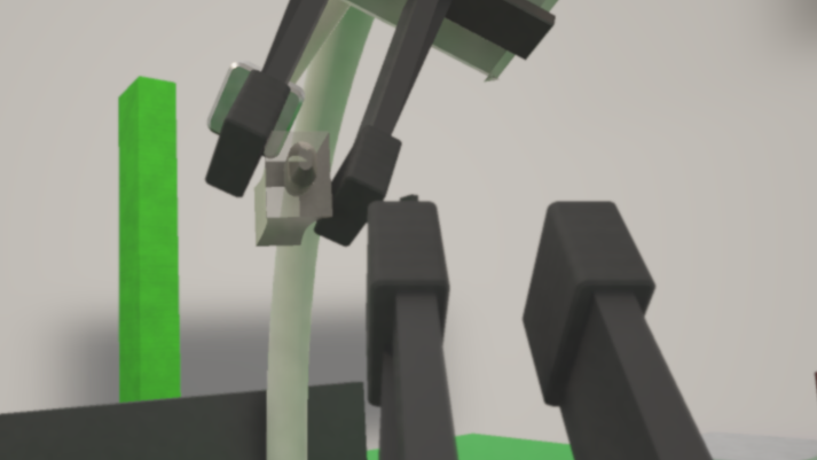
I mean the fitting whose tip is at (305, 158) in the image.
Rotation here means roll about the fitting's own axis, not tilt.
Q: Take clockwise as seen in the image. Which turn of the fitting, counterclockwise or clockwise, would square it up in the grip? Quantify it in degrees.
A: 26° clockwise
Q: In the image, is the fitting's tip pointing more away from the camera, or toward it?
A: Toward
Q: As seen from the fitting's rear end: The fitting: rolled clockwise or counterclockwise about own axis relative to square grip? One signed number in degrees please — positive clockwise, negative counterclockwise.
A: 26
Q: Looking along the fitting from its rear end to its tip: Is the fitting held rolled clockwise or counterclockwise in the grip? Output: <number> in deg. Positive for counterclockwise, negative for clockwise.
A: -26
